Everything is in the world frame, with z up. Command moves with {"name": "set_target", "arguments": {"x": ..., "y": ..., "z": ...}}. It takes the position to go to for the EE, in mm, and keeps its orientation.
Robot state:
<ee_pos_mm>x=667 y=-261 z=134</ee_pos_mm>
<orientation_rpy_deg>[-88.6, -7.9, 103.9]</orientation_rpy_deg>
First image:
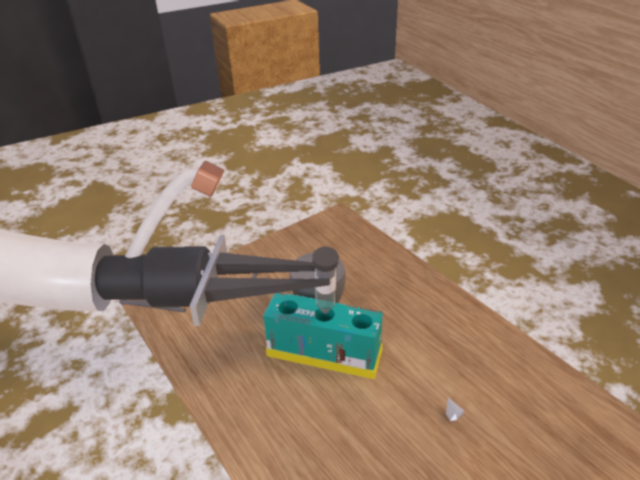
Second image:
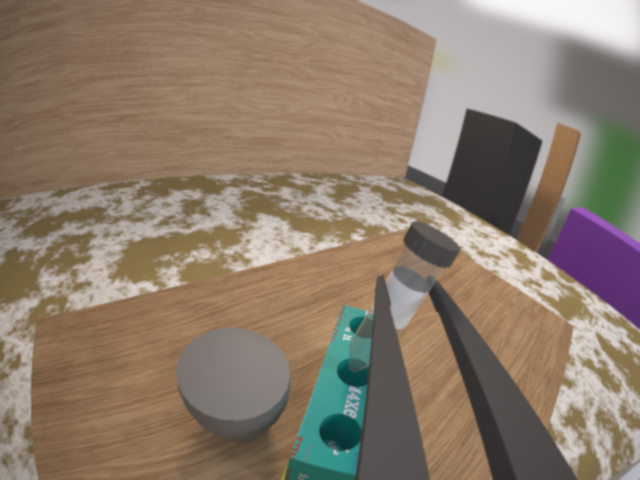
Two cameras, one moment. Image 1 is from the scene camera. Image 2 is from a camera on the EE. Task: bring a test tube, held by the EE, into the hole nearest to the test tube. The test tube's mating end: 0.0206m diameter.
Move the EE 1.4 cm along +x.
{"name": "set_target", "arguments": {"x": 681, "y": -261, "z": 134}}
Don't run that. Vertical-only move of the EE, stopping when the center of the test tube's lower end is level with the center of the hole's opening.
{"name": "set_target", "arguments": {"x": 667, "y": -261, "z": 132}}
